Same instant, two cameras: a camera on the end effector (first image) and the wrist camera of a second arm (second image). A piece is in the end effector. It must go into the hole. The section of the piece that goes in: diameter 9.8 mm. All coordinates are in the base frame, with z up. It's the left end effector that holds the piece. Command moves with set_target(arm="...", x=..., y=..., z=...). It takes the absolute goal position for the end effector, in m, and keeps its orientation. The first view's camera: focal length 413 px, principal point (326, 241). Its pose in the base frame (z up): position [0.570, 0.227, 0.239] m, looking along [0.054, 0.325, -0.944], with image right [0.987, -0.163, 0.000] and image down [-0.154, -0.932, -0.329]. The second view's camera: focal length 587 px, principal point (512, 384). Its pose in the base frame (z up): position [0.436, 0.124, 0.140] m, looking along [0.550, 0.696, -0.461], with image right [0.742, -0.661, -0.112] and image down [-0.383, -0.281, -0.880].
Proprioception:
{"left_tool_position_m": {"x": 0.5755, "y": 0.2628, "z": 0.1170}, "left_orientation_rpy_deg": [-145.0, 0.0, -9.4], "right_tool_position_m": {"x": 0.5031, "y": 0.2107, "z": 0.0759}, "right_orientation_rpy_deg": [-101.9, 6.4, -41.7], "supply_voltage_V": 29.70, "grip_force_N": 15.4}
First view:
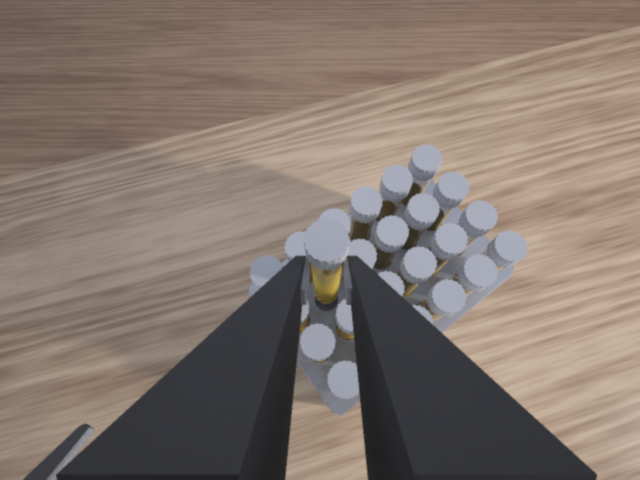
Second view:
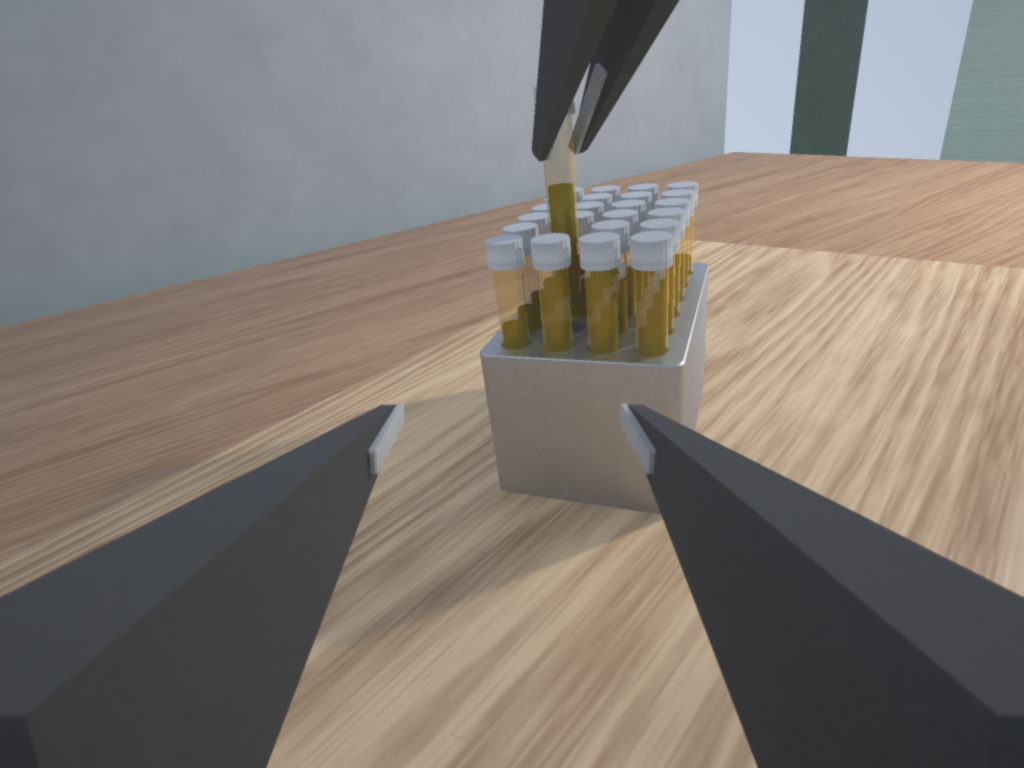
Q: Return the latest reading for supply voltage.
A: 29.70 V

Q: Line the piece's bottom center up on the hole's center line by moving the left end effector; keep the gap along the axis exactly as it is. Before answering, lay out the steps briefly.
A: Now at {"x": 0.5755, "y": 0.2628, "z": 0.1170}
Move by {"x": -0.0001, "y": -0.0003, "z": 0.0000}
x: 0.5755 - 0.0001 = 0.5754
y: 0.2628 - 0.0003 = 0.2625
z: 0.1170 + 0.0000 = 0.1170
Answer: set_target(arm="left", x=0.5754, y=0.2625, z=0.1170)
